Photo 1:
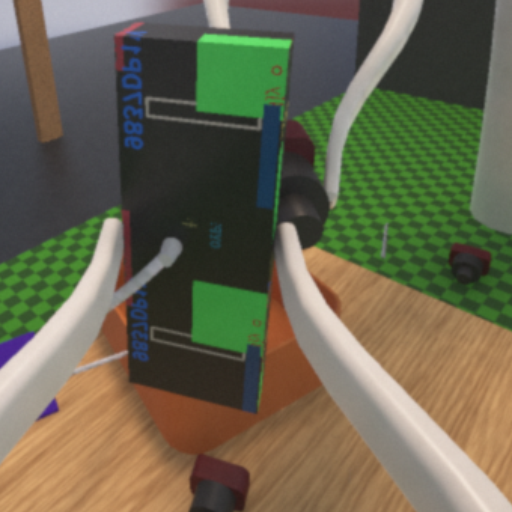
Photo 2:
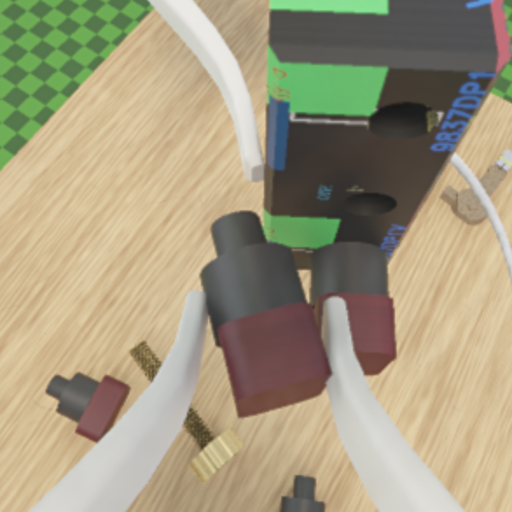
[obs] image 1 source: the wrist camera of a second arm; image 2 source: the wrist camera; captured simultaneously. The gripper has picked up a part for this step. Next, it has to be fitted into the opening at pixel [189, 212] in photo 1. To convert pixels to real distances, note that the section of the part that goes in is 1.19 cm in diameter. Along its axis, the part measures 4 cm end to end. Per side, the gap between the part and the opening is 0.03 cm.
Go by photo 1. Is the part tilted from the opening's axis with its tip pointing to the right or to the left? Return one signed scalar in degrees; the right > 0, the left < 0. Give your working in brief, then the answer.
Tip at (302, 232)
20 mm back along its center line: (286, 194)
If it were straight, that would be at (306, 196)
The difference has a component of 20.4 px to the left
At about 3.37 px/mm, that's 20.4 / 3.37 = 6.1 mm
Its rear end leans asin(6.1 / 20) = 18° that way, so its tip points to the right
Answer: 18
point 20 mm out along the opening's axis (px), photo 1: (206, 178)
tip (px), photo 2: (234, 221)
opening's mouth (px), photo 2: (369, 204)
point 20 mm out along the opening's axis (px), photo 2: (372, 290)
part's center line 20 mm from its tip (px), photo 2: (256, 304)
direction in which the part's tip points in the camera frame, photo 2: [-0.26, -0.86, 0.45]
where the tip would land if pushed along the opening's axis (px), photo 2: (235, 204)
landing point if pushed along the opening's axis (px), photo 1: (301, 242)
